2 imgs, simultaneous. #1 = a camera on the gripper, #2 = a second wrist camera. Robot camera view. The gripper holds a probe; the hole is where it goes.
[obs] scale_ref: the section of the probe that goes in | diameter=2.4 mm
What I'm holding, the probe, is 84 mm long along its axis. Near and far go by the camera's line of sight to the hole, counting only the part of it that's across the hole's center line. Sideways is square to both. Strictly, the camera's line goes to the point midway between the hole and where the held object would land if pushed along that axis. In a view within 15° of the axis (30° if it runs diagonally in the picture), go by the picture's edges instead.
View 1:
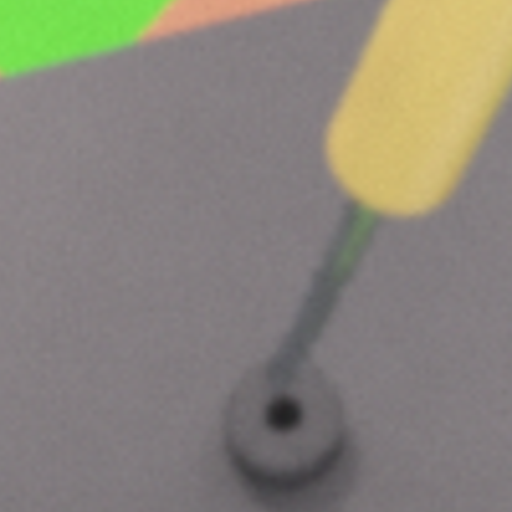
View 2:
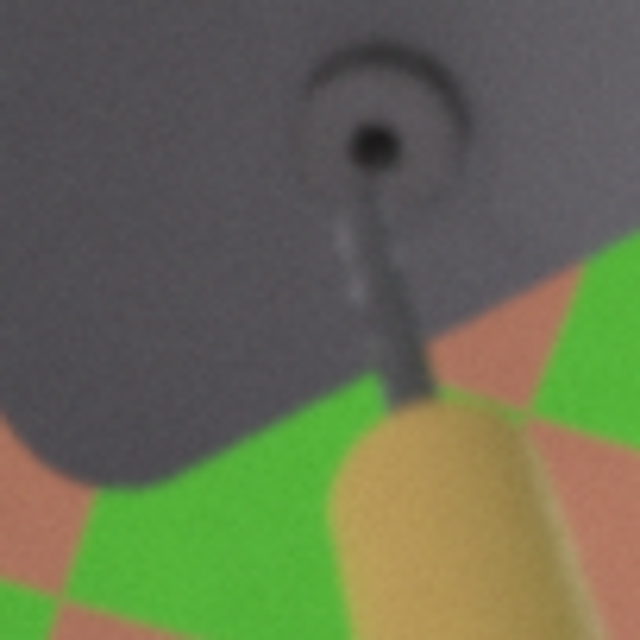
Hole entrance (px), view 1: (283, 413)
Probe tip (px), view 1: (271, 395)
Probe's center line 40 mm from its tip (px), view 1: (433, 76)
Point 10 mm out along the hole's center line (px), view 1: (277, 343)
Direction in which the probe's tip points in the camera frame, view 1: [-0.28, 0.69, 0.67]
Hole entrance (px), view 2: (375, 148)
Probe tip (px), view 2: (351, 177)
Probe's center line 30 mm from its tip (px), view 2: (434, 479)
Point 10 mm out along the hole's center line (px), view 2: (341, 247)
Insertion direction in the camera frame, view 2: [0.00, -0.35, 0.94]
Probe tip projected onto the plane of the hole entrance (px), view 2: (360, 151)
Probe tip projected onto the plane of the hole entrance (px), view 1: (272, 413)
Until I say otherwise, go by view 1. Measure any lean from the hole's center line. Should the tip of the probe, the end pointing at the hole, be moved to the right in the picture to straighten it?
Yes
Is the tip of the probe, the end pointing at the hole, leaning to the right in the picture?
No
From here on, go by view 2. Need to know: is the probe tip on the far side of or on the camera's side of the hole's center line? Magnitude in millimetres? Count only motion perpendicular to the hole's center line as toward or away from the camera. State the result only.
0 mm
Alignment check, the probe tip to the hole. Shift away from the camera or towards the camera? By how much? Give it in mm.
0 mm
